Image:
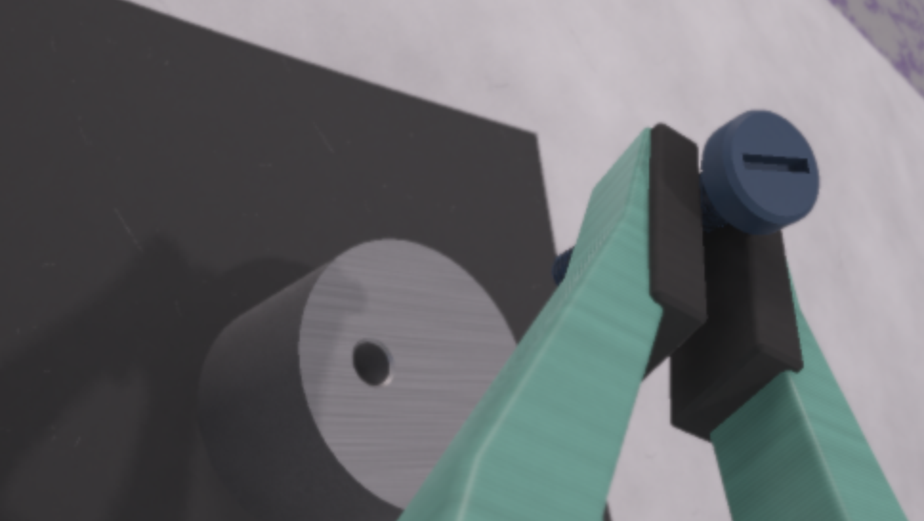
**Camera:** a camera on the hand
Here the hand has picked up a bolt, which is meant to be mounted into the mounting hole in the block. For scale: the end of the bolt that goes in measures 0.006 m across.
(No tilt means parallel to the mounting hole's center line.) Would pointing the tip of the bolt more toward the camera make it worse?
No
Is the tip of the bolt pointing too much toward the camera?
No
